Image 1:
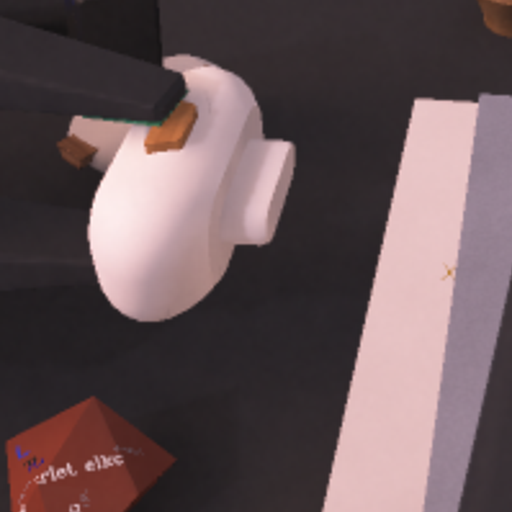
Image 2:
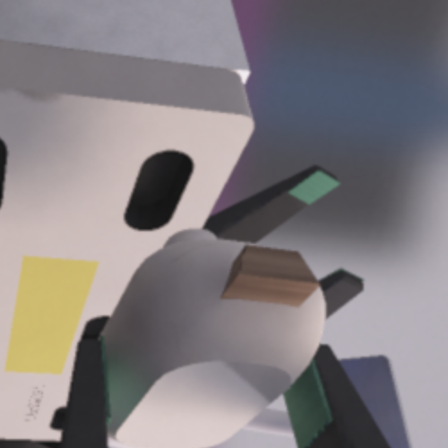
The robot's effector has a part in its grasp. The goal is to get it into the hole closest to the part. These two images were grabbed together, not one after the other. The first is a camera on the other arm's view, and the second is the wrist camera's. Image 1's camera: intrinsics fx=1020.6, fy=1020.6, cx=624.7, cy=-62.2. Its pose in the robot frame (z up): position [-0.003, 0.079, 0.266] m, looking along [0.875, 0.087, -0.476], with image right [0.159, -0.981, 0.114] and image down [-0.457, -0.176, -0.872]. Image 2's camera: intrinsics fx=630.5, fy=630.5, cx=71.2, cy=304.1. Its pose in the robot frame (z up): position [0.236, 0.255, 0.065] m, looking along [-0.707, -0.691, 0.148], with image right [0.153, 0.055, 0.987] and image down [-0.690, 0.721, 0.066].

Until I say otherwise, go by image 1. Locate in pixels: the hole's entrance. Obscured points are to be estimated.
(399, 219)

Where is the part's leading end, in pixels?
(281, 191)

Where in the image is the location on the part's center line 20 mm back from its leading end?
(186, 186)

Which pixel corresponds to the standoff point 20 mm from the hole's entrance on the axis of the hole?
(303, 214)

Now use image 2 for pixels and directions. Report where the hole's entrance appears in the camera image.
(157, 193)

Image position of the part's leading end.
(176, 266)

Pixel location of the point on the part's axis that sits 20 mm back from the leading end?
(188, 353)

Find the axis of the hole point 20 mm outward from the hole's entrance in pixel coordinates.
(166, 262)

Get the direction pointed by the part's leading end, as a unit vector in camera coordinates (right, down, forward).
[-0.02, -0.84, 0.54]

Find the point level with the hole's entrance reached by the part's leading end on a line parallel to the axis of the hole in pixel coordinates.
(162, 171)

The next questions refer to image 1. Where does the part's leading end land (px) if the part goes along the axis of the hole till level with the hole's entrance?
(404, 198)

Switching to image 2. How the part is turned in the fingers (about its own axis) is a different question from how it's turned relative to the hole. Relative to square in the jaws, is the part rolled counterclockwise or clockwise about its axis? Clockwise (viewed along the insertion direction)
clockwise

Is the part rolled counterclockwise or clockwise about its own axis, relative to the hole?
clockwise

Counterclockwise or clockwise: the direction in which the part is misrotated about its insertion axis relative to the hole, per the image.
clockwise

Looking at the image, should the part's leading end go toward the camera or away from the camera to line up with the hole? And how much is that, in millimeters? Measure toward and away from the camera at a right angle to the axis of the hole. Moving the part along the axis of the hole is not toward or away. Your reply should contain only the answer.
7.0 mm away
